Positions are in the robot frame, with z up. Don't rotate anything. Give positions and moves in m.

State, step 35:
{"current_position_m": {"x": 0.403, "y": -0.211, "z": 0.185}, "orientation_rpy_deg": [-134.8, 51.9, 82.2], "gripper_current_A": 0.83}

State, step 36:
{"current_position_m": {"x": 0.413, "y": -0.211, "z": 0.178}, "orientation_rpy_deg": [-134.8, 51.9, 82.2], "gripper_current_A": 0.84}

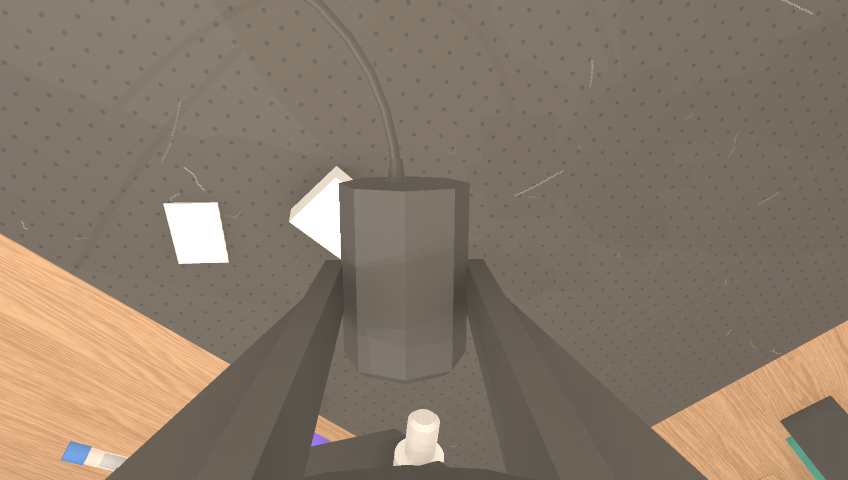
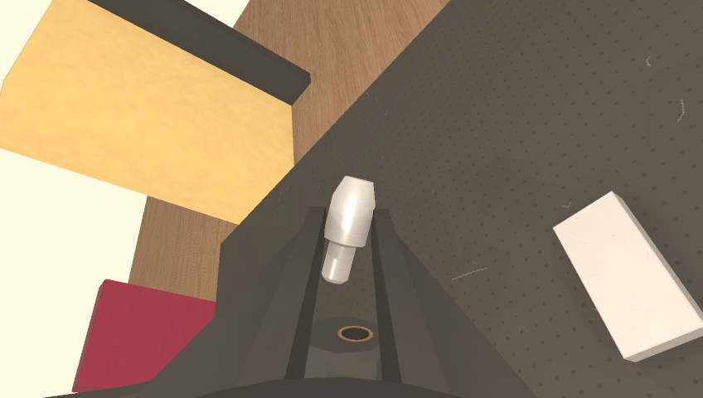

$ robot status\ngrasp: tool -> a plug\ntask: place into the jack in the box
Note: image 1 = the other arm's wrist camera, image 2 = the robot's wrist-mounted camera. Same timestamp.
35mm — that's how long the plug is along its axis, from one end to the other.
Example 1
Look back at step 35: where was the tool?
{"x": 0.403, "y": -0.211, "z": 0.185}

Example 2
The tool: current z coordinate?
0.178 m

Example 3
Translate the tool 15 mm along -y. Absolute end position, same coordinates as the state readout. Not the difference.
{"x": 0.413, "y": -0.226, "z": 0.178}
